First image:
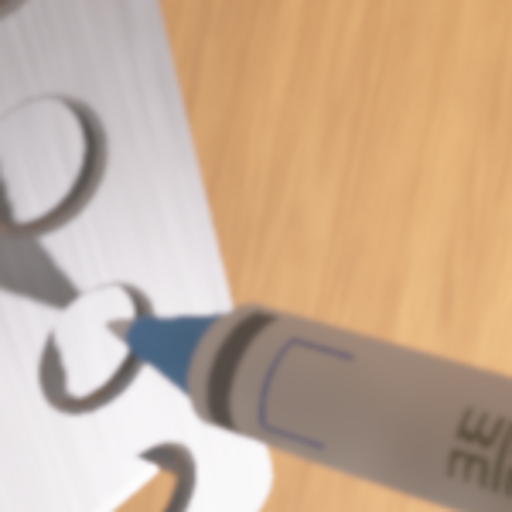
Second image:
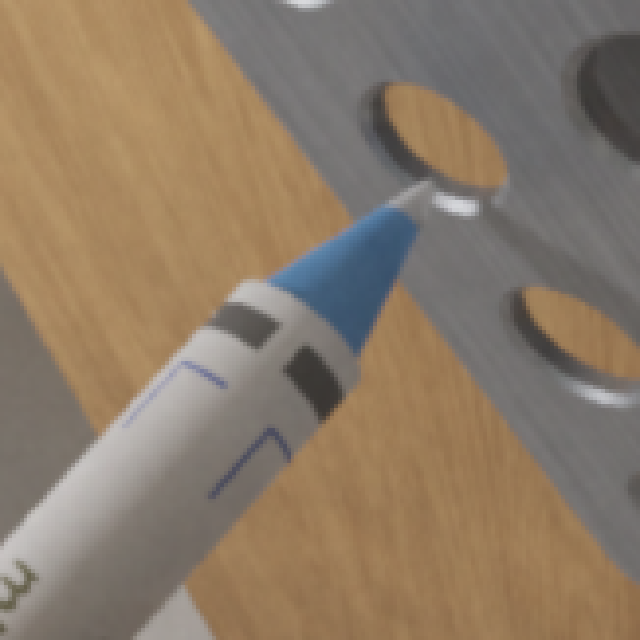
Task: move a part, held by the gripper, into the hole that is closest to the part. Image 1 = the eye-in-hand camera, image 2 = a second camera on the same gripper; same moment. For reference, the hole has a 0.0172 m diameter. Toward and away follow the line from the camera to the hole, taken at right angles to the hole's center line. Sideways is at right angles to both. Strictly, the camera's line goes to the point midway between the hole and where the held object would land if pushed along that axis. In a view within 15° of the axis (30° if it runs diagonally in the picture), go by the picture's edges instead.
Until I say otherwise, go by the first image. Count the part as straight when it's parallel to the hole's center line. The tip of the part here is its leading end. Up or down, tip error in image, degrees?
Down 3.1°
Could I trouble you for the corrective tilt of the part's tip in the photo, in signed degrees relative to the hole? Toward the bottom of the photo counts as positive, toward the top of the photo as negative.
-3.1°
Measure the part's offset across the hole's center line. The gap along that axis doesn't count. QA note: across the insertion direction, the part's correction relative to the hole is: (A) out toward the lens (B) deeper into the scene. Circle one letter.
B
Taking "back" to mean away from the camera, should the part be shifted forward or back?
back
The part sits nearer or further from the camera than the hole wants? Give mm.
Nearer, 2 mm.
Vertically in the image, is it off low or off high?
High
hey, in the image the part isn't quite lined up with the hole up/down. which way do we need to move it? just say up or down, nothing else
down
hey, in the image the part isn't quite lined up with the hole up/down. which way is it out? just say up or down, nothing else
up
